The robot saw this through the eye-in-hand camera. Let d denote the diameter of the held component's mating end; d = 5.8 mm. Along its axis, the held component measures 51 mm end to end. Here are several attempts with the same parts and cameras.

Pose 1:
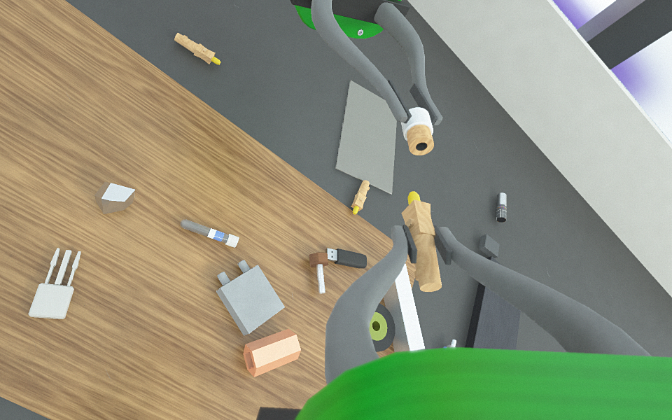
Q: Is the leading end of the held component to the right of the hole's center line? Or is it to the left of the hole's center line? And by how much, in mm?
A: 9.4 mm left

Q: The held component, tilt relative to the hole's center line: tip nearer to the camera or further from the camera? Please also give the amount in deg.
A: 0.0 degrees

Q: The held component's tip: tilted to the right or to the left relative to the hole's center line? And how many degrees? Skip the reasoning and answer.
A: 0.0 degrees

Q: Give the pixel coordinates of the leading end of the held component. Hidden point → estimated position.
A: (412, 193)

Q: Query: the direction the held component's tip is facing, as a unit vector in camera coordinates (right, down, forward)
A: [-0.03, -0.80, 0.60]

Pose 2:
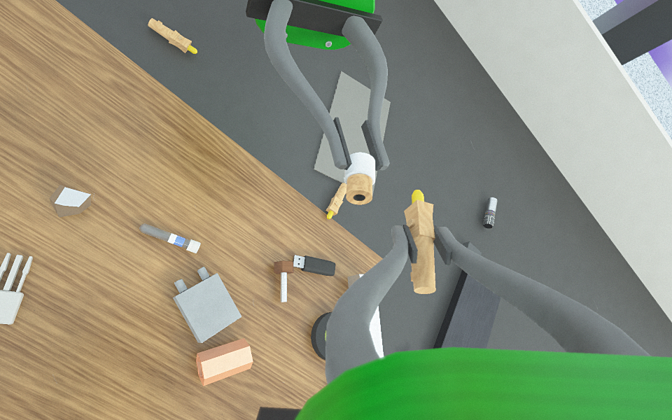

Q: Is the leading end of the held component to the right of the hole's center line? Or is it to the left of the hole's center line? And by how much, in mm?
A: 29.1 mm right

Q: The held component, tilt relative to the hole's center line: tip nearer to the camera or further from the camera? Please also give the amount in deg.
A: 0.0 degrees

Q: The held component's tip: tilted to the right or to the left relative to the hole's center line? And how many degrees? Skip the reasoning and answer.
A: 0.0 degrees

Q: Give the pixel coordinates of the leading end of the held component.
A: (417, 191)

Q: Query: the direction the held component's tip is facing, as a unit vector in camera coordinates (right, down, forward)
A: [0.05, -0.85, 0.52]

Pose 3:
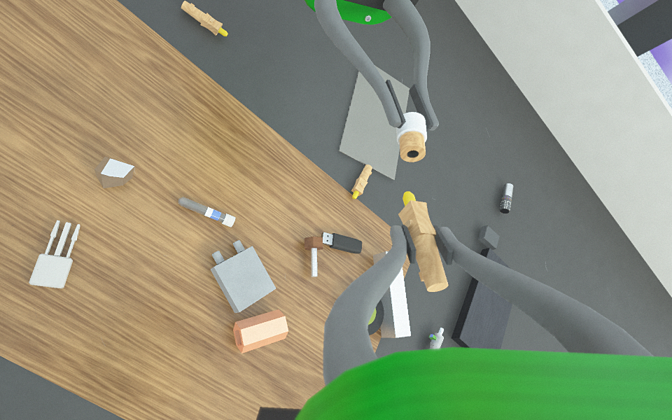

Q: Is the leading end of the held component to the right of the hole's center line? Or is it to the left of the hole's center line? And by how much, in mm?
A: 4.2 mm left

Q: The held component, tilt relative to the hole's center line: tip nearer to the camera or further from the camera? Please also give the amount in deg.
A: 1.8 degrees further

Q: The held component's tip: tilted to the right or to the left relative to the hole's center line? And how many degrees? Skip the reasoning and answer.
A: 11.7 degrees left

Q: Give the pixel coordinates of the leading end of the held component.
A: (407, 193)

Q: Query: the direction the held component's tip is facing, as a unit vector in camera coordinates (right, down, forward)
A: [-0.14, -0.81, 0.57]

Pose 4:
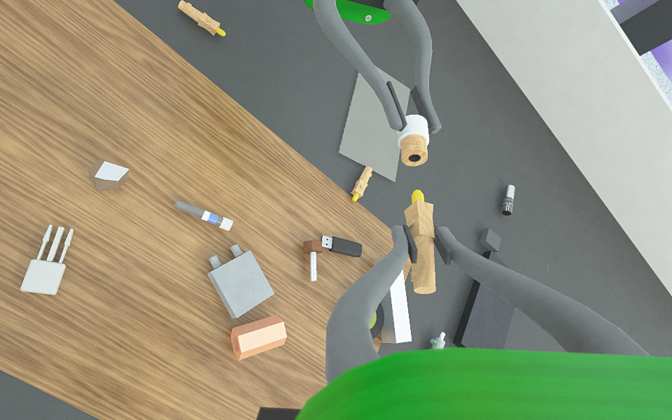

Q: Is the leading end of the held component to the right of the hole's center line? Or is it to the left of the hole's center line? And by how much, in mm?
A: 0.0 mm

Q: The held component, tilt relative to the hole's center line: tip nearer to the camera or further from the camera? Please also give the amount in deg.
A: 0.0 degrees

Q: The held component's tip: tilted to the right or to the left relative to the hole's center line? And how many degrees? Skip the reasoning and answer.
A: 0.0 degrees

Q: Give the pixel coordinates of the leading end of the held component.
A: (417, 191)

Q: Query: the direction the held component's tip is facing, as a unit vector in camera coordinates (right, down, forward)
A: [0.05, -0.85, 0.52]

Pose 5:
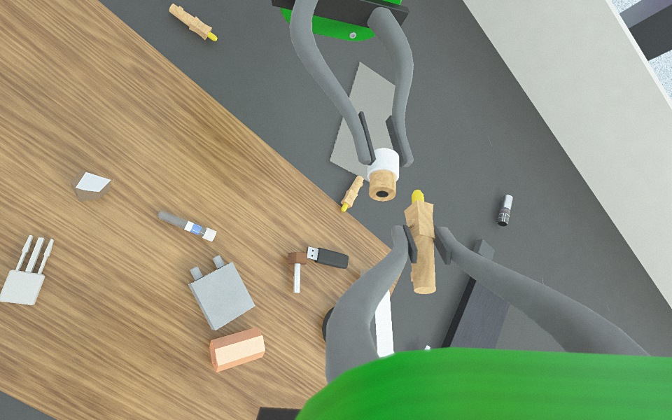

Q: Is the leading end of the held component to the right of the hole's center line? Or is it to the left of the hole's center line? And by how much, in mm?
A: 17.3 mm right

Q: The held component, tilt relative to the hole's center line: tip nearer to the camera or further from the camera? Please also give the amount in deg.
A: 1.3 degrees further

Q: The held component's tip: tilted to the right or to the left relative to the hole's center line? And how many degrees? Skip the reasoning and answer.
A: 2.6 degrees left

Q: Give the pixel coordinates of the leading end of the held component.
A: (417, 191)

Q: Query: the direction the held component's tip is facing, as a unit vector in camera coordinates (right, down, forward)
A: [0.05, -0.85, 0.52]

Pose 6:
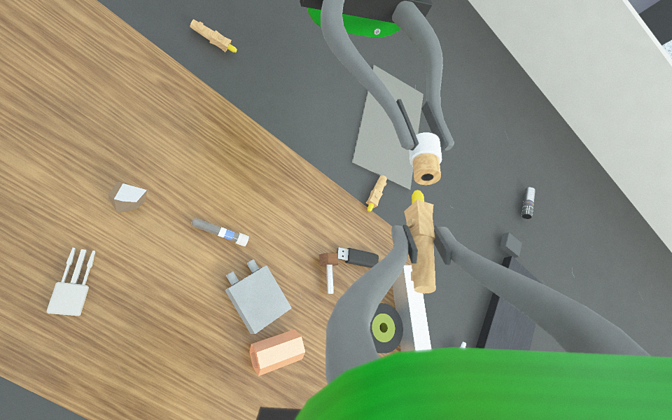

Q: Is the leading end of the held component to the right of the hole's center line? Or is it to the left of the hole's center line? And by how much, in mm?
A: 5.6 mm left

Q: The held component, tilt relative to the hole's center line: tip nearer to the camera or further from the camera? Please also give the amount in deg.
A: 1.4 degrees further

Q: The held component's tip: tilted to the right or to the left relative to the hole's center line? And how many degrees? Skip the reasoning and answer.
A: 0.0 degrees

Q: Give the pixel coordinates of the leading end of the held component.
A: (417, 192)

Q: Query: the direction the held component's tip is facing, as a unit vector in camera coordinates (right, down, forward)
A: [0.06, -0.84, 0.54]

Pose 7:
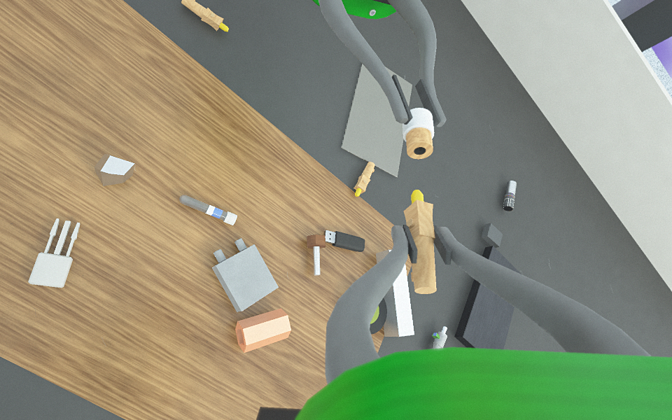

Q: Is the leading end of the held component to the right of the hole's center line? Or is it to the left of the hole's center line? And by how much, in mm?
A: 3.2 mm left

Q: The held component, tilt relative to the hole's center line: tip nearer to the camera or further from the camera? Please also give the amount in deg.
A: 0.0 degrees

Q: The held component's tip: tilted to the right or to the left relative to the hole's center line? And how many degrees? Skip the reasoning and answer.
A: 0.7 degrees left

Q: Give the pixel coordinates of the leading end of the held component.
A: (416, 191)

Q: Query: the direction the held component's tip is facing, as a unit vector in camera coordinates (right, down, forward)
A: [0.04, -0.86, 0.52]

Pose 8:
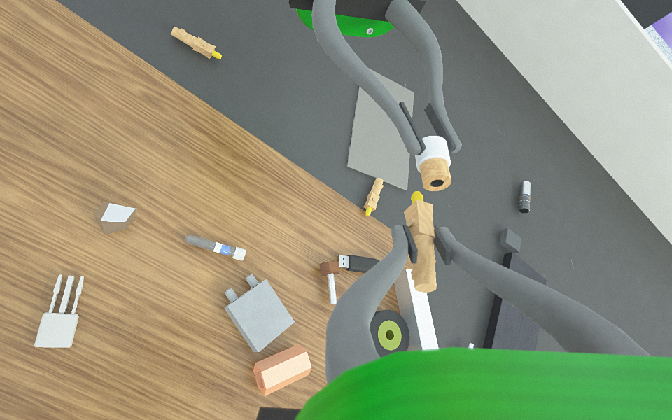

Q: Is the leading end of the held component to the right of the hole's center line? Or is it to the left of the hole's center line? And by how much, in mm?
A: 10.3 mm left

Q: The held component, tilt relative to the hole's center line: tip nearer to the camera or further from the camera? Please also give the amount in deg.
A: 4.8 degrees further

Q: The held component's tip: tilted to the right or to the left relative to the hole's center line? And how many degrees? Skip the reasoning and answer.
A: 2.4 degrees right

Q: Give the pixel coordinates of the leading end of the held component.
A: (416, 193)

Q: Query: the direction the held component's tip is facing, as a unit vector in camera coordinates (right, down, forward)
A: [0.05, -0.82, 0.58]
